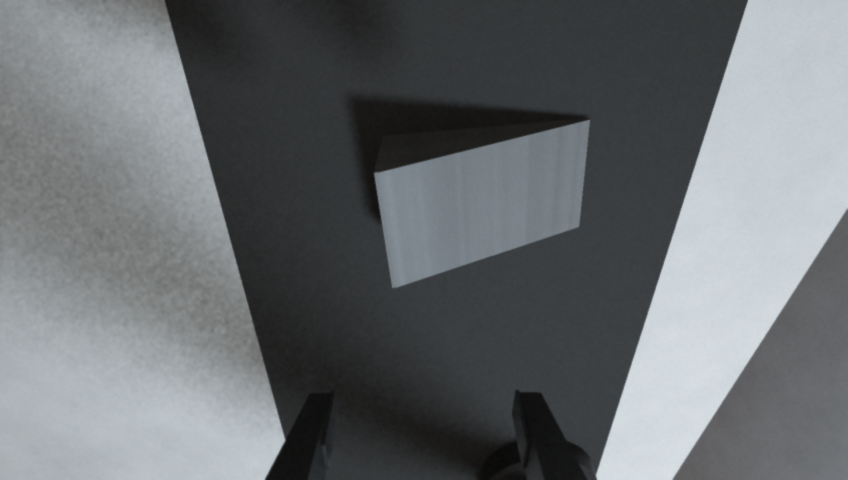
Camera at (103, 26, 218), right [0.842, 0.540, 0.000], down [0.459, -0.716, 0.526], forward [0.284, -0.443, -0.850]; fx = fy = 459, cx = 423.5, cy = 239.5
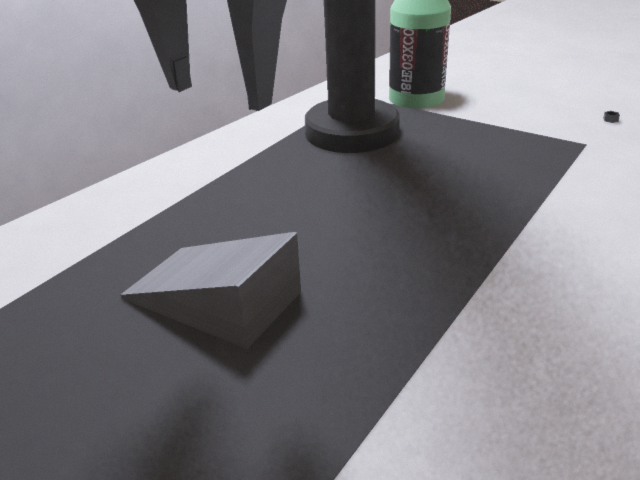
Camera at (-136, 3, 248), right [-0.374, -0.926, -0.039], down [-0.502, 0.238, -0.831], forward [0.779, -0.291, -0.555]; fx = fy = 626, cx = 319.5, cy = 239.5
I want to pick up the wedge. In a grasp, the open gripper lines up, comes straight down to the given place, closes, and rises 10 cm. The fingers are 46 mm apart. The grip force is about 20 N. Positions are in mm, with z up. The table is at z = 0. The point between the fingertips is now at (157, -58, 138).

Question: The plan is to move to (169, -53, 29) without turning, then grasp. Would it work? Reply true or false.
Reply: false
